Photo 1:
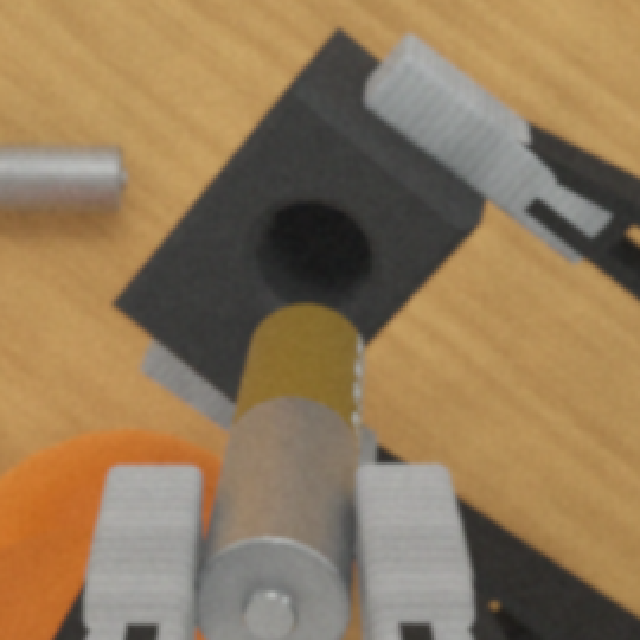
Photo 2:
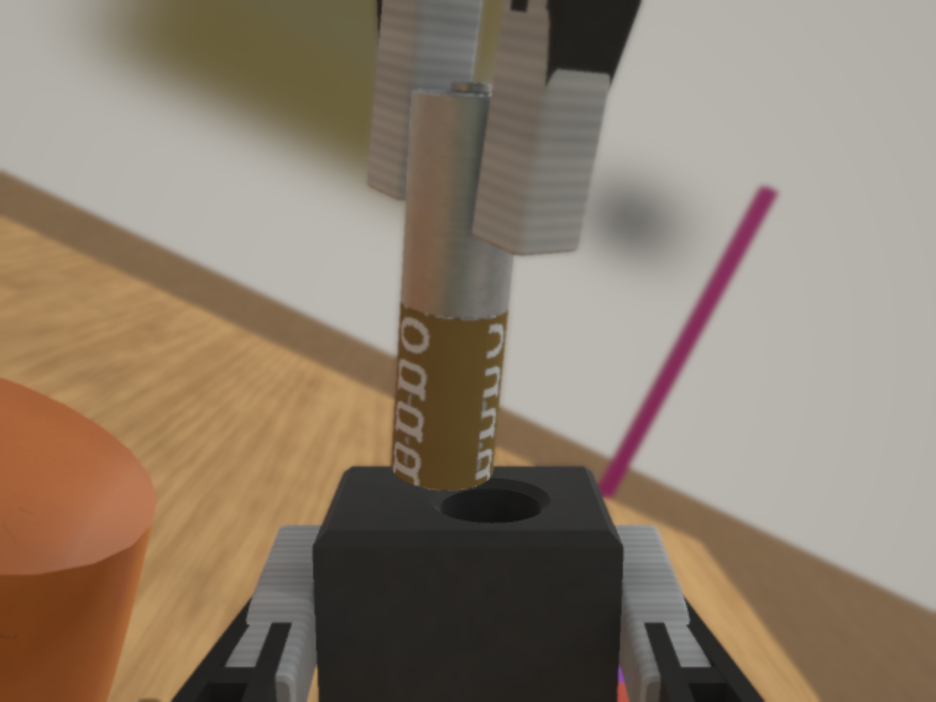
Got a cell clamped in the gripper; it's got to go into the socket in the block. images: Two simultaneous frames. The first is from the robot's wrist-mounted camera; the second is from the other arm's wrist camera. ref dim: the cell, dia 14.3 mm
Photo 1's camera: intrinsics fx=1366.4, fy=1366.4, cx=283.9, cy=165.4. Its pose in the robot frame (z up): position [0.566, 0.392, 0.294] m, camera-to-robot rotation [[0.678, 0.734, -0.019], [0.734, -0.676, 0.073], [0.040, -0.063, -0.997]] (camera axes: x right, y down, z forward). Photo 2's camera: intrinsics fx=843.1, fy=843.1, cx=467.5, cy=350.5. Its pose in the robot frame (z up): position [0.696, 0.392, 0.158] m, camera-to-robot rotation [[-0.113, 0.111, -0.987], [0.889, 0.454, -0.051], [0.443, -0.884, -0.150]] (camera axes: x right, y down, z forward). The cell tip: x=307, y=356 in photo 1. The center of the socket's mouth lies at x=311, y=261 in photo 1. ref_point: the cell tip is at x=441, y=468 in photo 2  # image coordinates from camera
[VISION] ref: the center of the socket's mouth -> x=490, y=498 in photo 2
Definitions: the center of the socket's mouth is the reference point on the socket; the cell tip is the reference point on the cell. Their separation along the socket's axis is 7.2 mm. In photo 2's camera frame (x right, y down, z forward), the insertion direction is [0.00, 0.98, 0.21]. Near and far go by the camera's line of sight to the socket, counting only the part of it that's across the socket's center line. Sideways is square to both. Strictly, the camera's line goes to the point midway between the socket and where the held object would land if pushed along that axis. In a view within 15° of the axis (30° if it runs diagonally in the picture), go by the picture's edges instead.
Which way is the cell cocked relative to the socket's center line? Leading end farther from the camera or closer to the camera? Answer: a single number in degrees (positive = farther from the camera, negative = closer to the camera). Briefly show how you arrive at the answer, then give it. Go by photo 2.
If it were straight, the cell would be seen about 70° from end-on
It's seen about 64° from end-on
Its back end leans 70 - 64 = 6° closer to the camera, so its leading end points farther from the camera
So: 6

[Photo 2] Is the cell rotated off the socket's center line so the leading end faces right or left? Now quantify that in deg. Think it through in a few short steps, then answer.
Leading end at x=441, y=468
50 mm back along its center line: x=470, y=93
If it were straight, that would be at x=439, y=93
The difference has a component of 32.2 px right
At about 8.1 px/mm, that's 32.2 / 8.1 = 4.0 mm
Its back end leans asin(4.0 / 50) = 5° that way, so its leading end points left
So: left, 5°

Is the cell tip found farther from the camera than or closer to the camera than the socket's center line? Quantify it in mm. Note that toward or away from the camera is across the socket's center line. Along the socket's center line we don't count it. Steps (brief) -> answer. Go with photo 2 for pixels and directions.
Photo 2: leading end at x=441, y=468, socket at x=490, y=498
Photo 1: leading end at x=307, y=356, socket at x=311, y=261
Let g be the gap along the axis, d the offset away from photo 2's camera, and s the offset to the right in photo 2
s ≈ -7.0 mm
In photo 2 it looks 4.1 mm out along the axis: 0.93 g + 0.37 d + 0.01 s = 4.1
In photo 1 it looks 5.1 mm across the axis (right is positive): -0.98 d + 0.2 s = 5.1
Solving: g = 7.1 mm, d = -6.6 mm
So: closer, 6.6 mm
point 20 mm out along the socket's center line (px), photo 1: x=275, y=327
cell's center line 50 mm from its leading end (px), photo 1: x=270, y=609
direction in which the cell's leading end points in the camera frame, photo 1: [0.08, -0.32, 0.94]
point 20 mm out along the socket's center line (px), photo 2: x=491, y=367
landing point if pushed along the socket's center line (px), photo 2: x=442, y=516
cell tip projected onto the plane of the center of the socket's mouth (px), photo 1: x=318, y=331
